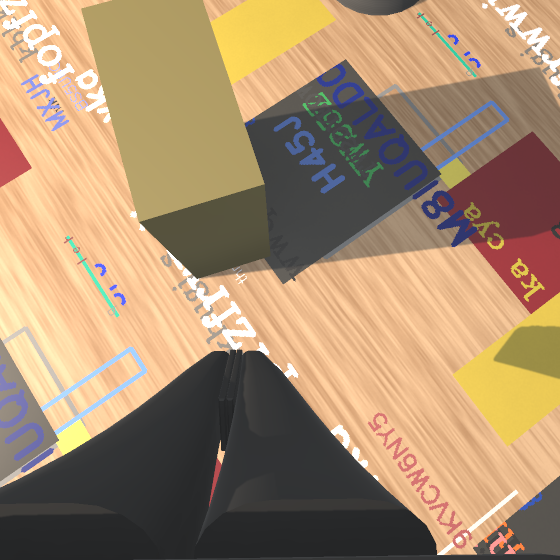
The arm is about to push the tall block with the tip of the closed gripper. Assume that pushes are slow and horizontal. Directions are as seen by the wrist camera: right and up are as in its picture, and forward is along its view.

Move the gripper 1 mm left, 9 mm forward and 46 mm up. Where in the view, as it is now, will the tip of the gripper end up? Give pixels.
[235, 186]

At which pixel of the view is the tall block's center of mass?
[196, 159]

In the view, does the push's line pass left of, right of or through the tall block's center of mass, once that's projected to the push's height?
Right of it

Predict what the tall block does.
It slides, and turns counterclockwise by about 10° (seen from above).
